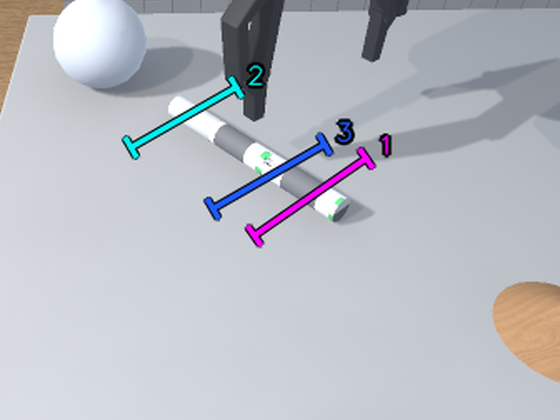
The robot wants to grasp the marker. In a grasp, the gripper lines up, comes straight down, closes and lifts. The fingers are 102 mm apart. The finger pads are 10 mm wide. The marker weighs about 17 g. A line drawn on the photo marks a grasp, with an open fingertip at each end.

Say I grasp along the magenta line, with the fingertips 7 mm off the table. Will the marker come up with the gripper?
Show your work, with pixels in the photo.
Open fingertips: (254, 235) and (366, 158)
Way in: clear.
The fingers overlap it by 9 mm from their tips.
Width at the pads: 15 mm
Once gripped, the pads press on it head-on.
Weight: about 17 g
Center of mass: (250, 153), 51 mm horizontally from the middle of where it's gripped
The pads can hold that.
Answer: Yes.
